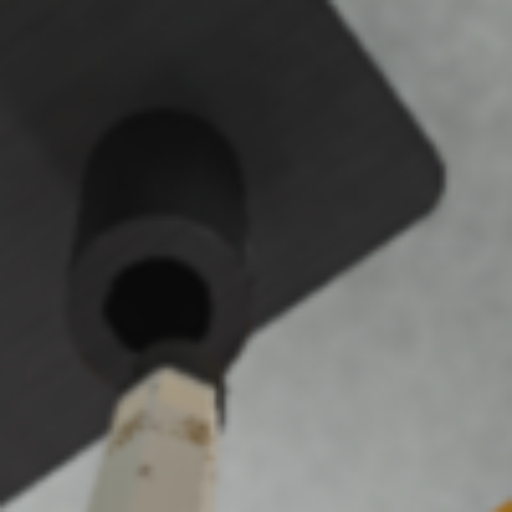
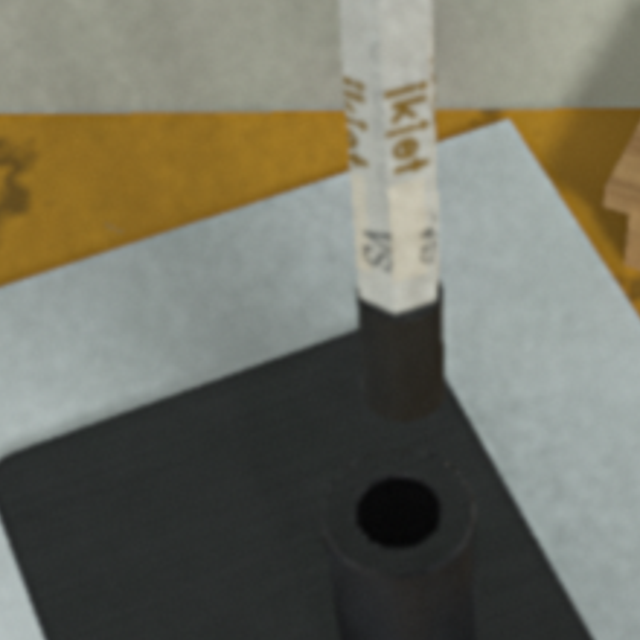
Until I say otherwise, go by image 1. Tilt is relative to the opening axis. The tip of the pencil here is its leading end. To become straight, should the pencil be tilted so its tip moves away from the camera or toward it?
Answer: It should be tilted so its tip moves toward the camera.
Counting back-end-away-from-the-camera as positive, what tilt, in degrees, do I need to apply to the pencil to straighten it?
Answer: 9 degrees
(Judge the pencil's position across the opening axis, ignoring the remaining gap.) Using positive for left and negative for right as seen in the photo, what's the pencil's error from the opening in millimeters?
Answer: -1.6 mm
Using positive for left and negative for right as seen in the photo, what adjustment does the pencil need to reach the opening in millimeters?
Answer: +1.6 mm
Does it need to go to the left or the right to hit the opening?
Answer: left
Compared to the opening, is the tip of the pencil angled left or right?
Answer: Right.
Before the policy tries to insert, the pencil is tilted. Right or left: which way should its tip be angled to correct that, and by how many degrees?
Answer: Left, 2 degrees
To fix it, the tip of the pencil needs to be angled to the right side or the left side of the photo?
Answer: It needs to be angled to the left side.
